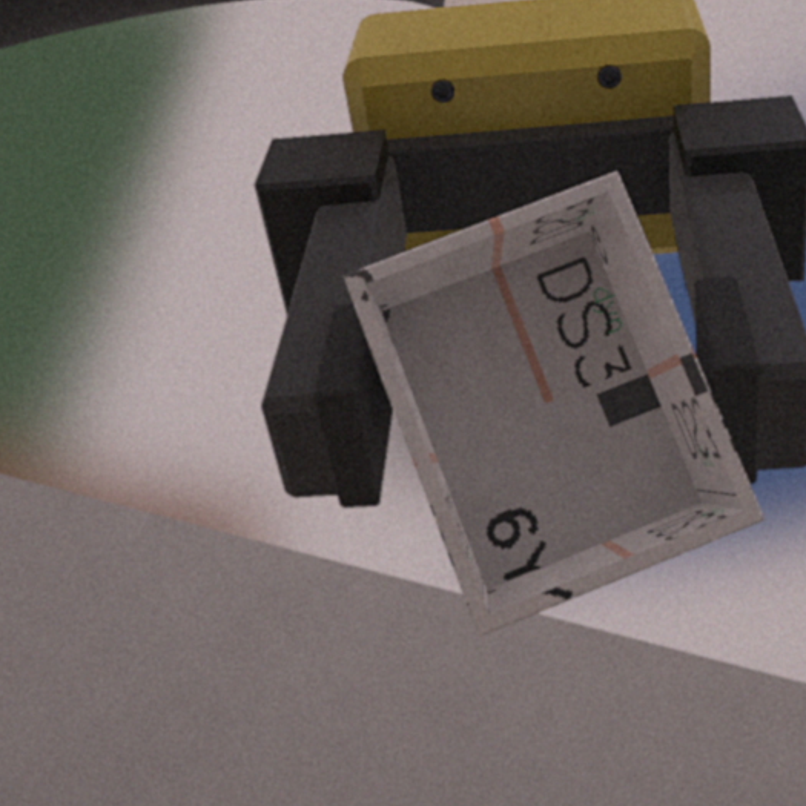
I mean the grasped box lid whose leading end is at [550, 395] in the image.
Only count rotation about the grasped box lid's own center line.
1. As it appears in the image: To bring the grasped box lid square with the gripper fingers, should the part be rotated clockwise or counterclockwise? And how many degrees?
clockwise, 18°
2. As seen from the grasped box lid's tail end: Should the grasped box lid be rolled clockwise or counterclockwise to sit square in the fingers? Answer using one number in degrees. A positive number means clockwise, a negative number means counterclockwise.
-18
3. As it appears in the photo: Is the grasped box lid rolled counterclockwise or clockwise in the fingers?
counterclockwise
